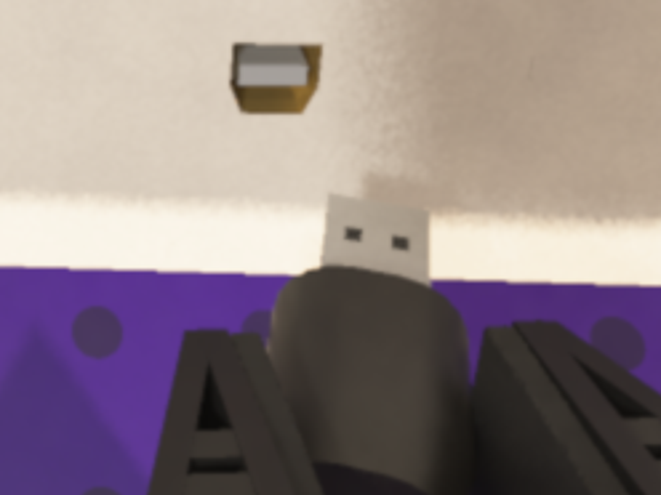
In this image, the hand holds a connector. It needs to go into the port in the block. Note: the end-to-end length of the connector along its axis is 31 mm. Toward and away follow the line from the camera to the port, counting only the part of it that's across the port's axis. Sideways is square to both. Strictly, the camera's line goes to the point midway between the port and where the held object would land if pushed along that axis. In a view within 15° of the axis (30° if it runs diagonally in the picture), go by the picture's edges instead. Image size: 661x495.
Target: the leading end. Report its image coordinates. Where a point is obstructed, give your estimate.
(373, 236)

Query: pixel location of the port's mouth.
(274, 79)

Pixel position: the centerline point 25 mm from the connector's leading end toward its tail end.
(361, 448)

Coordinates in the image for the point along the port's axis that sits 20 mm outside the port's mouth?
(318, 198)

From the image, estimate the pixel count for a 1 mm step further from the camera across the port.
9.1

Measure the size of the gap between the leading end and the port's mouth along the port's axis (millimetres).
17.6 mm

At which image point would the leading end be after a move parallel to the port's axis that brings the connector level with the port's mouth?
(327, 127)

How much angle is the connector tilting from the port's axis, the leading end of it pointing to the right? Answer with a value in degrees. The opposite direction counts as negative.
14

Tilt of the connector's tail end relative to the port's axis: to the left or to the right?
Left

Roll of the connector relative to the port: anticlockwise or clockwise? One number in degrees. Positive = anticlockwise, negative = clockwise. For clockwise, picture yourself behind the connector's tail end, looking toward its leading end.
0

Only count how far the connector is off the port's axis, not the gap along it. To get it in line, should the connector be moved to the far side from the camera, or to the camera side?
To the camera side, 7.0 mm.

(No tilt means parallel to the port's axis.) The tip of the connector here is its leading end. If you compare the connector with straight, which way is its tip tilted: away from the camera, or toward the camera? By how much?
Away from the camera, 7 degrees

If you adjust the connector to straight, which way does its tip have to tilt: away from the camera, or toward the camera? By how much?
Toward the camera, 7 degrees
